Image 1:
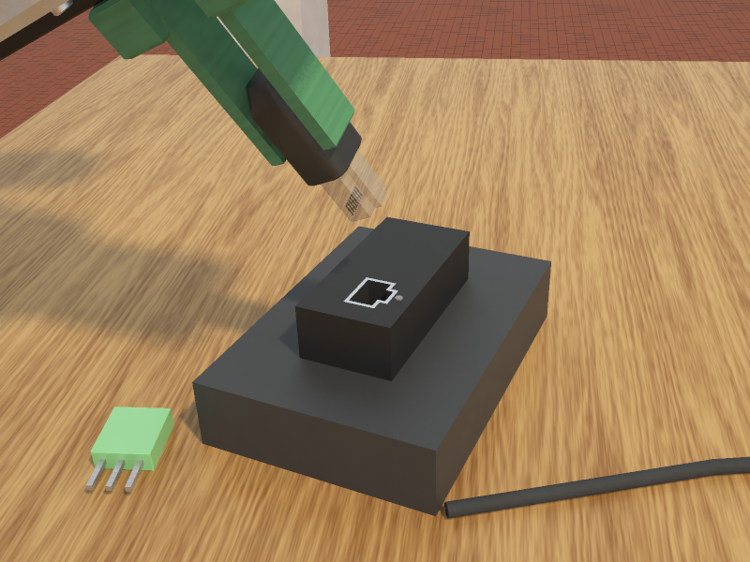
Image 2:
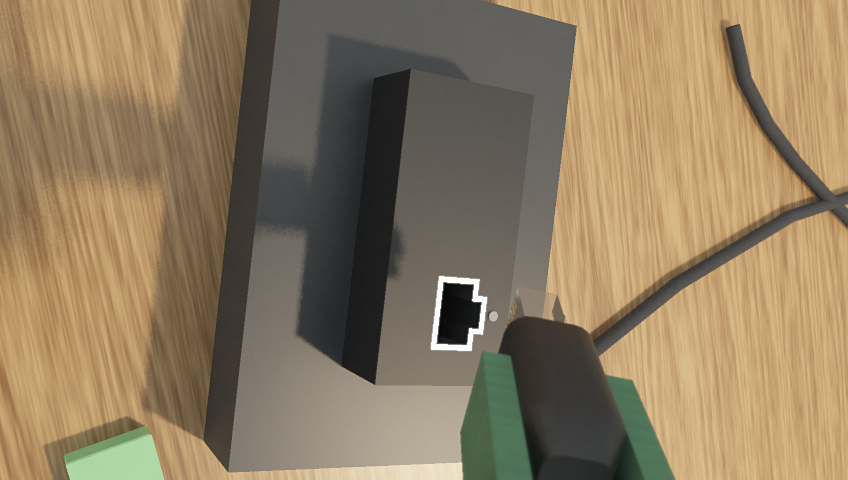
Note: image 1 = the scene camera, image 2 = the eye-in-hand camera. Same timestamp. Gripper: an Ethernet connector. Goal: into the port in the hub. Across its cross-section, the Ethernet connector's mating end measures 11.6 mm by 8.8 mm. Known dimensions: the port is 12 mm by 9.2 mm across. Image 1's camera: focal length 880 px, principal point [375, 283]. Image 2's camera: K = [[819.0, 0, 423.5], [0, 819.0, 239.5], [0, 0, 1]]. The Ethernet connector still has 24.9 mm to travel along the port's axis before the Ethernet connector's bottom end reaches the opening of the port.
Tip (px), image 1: [368, 204]
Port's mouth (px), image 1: [370, 292]
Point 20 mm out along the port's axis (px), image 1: [367, 225]
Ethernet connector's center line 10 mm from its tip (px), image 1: [346, 176]
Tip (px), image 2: [528, 320]
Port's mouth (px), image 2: [455, 314]
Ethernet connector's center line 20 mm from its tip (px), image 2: [543, 385]
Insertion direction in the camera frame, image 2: [-0.46, -0.07, 0.88]
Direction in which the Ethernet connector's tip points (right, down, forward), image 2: [0.01, -0.37, 0.93]
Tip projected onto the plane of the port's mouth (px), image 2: [453, 300]
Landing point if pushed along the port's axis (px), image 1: [371, 287]
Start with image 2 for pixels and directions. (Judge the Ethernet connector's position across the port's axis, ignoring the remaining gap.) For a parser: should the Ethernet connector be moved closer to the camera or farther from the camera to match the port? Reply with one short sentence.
It should be moved farther from the camera.
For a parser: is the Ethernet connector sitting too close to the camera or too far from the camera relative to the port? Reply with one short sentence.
It is too close to the camera.
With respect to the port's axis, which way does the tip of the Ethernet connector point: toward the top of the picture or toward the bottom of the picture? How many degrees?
Up, 25°
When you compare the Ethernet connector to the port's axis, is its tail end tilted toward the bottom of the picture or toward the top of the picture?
Down
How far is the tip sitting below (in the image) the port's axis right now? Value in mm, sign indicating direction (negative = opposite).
-2
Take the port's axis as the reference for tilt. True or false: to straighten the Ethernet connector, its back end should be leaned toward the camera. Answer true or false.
false
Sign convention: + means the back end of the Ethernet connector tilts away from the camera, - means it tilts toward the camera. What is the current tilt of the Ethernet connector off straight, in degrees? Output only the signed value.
-22
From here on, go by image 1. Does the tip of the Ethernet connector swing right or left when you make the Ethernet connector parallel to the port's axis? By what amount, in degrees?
Left, 32°
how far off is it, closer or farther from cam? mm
farther, 3 mm
